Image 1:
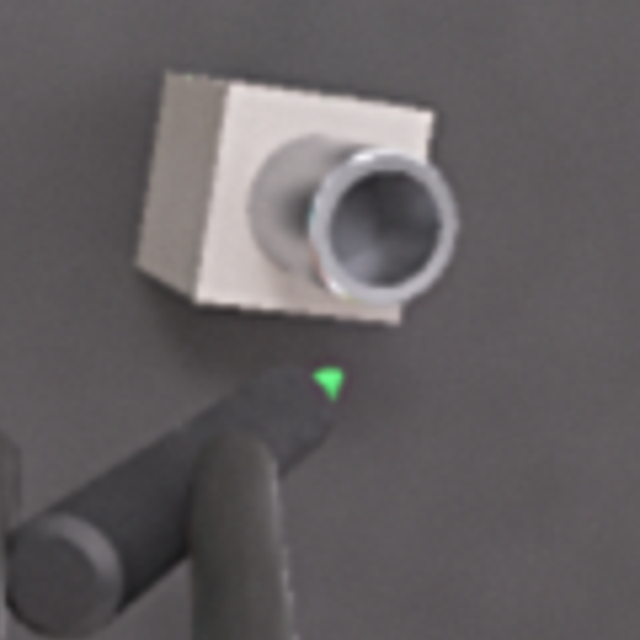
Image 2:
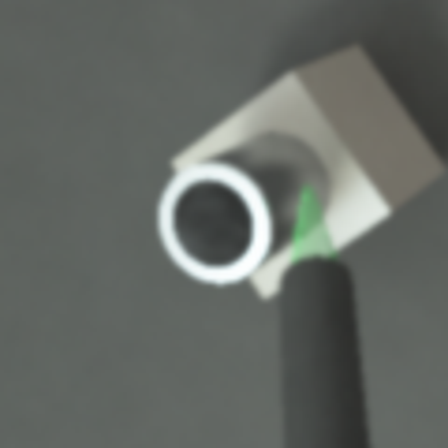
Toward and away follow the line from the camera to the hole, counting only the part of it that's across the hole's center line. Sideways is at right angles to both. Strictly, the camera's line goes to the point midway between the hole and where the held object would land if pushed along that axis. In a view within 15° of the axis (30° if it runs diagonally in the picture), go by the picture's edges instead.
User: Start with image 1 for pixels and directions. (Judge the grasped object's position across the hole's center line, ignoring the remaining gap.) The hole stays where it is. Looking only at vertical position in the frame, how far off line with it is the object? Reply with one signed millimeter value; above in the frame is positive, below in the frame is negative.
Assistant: -14.0 mm
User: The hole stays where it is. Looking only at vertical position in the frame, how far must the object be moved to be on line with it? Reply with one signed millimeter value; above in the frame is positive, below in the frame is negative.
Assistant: +14.0 mm
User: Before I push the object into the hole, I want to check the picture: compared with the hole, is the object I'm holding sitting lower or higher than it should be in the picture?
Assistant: lower
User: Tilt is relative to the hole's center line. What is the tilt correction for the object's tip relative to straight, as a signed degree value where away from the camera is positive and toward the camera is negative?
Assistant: -30°
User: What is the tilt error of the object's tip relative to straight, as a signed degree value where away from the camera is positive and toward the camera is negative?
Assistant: +30°
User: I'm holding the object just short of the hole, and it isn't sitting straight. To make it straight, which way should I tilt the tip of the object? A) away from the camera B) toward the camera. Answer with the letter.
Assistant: B
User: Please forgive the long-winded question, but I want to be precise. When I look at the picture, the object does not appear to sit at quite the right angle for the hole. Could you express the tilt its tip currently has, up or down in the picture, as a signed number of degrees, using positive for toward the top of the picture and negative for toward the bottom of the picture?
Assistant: +12°
